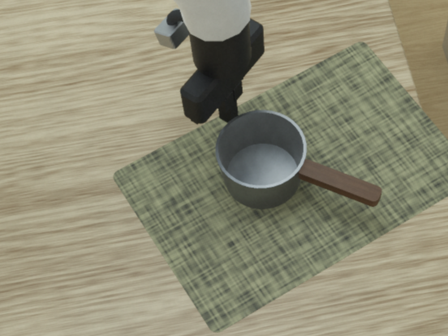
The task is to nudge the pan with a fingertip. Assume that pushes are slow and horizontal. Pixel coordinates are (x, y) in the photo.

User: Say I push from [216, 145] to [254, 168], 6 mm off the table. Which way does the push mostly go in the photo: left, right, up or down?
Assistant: right

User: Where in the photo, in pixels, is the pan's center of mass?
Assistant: [266, 166]

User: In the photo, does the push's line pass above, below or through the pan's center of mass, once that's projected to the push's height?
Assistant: Through it

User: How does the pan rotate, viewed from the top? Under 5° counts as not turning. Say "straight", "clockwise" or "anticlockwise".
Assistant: straight
